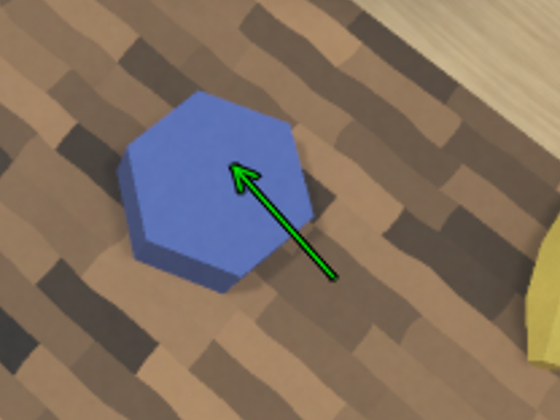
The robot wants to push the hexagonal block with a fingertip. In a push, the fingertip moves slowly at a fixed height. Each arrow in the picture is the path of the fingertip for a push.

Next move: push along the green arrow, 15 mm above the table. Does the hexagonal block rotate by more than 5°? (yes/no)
yes
